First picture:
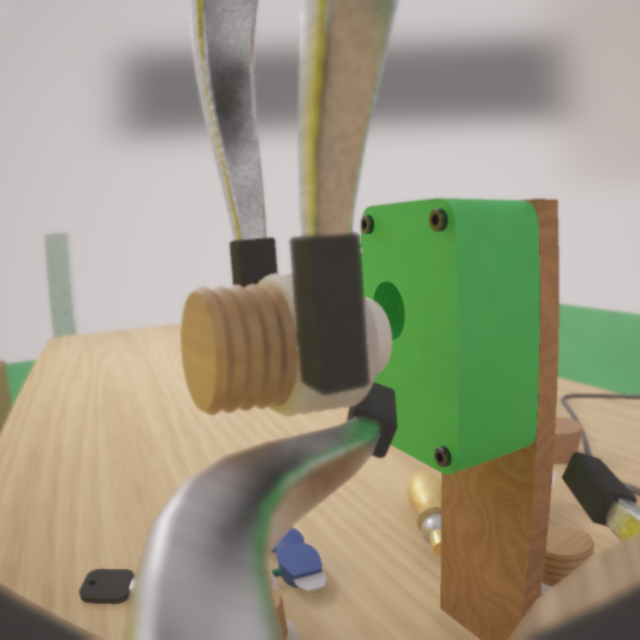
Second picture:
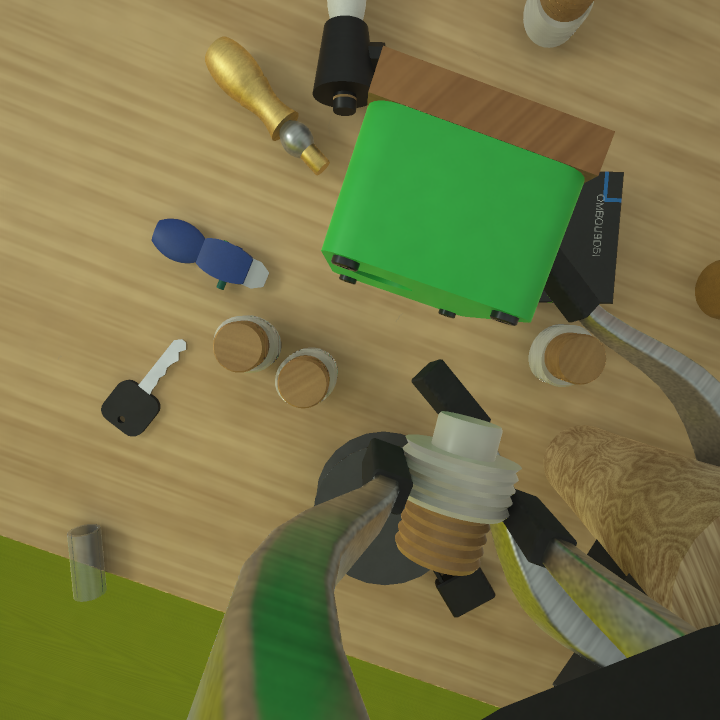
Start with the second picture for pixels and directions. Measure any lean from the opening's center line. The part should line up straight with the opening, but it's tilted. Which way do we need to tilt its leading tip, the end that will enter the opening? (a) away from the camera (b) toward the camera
b
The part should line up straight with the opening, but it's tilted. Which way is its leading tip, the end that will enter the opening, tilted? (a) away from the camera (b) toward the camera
a
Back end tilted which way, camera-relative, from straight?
Toward the camera.
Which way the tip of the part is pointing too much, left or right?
It points too much to the left.
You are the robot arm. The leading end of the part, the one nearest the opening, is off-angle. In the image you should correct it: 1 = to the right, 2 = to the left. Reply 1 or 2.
1
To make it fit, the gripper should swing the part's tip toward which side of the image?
Right
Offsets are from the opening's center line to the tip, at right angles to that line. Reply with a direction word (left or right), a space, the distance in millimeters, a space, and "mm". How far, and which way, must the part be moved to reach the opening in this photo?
left 34 mm
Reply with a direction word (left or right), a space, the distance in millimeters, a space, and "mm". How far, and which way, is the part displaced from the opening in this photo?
right 34 mm
